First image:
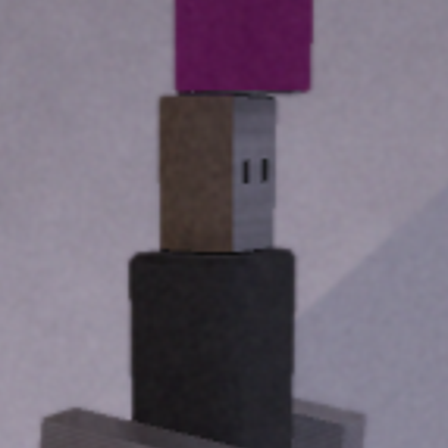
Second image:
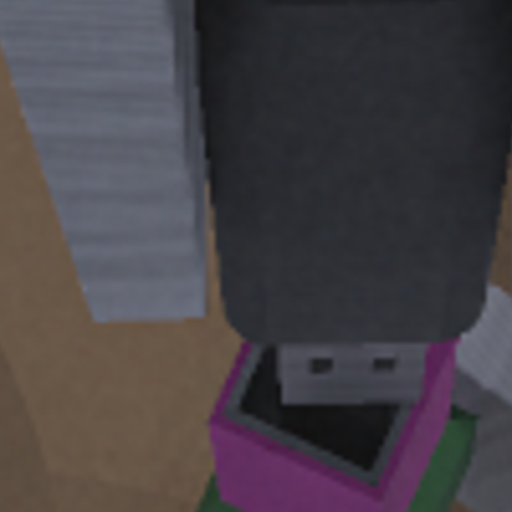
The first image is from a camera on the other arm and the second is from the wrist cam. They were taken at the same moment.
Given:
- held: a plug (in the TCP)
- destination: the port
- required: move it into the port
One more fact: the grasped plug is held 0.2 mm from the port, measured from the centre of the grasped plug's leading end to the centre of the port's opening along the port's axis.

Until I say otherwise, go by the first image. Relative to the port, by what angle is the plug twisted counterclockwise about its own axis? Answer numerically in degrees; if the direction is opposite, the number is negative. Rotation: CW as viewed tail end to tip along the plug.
+26
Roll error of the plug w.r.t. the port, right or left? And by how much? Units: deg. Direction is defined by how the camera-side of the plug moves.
Left, 26°
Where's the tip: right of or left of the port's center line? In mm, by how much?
Left, 2.2 mm
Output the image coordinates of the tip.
(214, 95)
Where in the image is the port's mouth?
(242, 92)
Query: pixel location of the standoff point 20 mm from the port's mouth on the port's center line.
(240, 345)
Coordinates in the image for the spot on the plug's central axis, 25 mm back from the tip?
(213, 406)
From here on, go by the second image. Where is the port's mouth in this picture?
(332, 376)
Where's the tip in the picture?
(350, 339)
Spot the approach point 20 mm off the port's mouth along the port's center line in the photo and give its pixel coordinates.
(329, 209)
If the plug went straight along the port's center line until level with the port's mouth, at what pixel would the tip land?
(350, 340)
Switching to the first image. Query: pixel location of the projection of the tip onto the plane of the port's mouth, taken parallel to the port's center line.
(214, 92)
